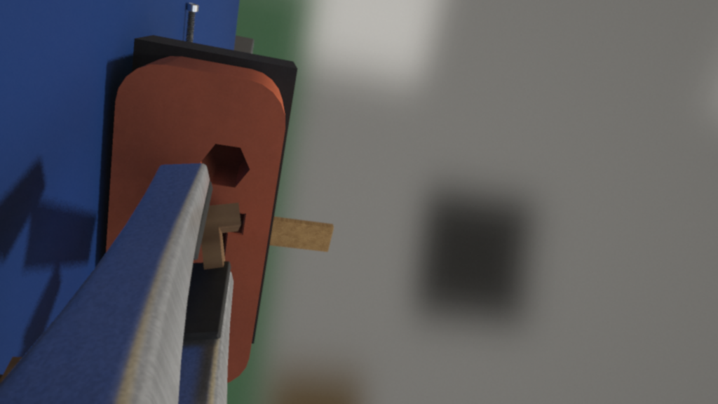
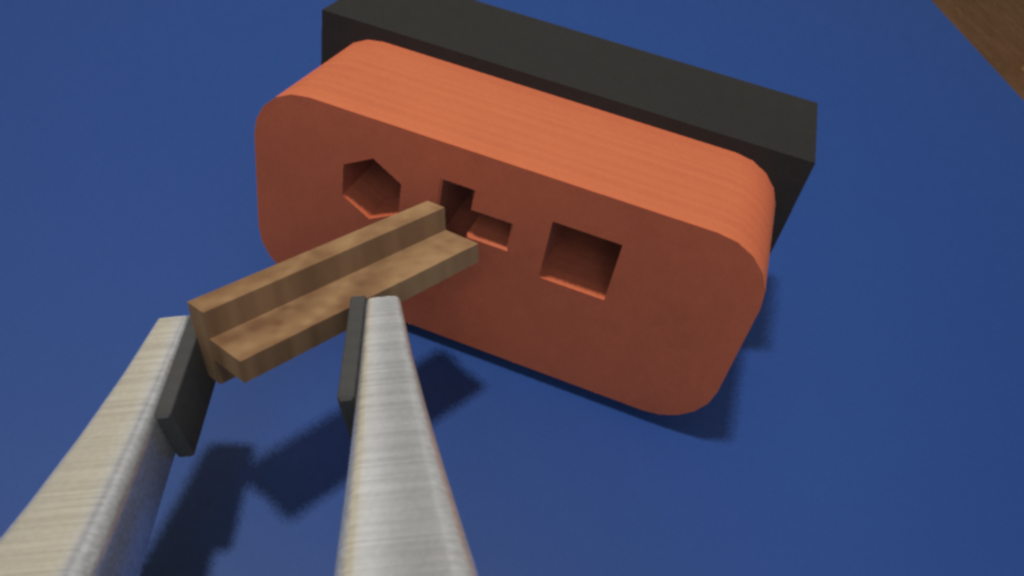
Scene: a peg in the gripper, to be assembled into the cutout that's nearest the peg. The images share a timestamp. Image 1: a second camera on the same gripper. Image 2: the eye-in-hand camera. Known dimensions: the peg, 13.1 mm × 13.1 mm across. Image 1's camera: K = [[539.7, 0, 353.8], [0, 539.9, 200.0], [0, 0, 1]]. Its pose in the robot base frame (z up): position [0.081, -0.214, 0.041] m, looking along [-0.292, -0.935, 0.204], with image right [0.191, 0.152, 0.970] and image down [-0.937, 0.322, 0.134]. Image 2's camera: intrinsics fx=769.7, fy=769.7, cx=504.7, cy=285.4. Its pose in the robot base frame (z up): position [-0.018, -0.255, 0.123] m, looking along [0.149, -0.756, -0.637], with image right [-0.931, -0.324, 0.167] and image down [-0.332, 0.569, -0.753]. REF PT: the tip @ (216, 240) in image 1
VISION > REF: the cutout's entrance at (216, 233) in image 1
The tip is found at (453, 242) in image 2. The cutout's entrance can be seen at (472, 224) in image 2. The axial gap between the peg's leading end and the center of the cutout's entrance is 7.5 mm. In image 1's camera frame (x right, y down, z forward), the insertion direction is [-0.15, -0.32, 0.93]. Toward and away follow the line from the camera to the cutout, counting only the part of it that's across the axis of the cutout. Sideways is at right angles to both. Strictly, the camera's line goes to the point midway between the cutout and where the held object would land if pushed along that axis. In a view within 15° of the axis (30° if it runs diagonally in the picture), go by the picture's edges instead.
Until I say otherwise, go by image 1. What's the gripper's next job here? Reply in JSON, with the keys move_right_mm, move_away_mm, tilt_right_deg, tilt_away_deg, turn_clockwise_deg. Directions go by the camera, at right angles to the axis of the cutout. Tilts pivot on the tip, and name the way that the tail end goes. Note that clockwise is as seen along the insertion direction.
{"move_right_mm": -0.2, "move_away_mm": 1.1, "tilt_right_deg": 2, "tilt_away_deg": 24, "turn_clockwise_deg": 14}
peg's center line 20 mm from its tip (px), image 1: (214, 239)
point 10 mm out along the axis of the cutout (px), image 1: (213, 246)
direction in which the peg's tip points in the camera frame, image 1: [-0.22, 0.09, 0.97]
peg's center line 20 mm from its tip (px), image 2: (370, 281)
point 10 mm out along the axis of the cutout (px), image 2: (453, 252)
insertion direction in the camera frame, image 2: [0.32, -0.57, 0.76]
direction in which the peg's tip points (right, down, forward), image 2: [0.67, -0.38, 0.64]
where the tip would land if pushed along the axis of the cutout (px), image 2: (467, 221)
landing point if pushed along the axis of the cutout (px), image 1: (218, 230)
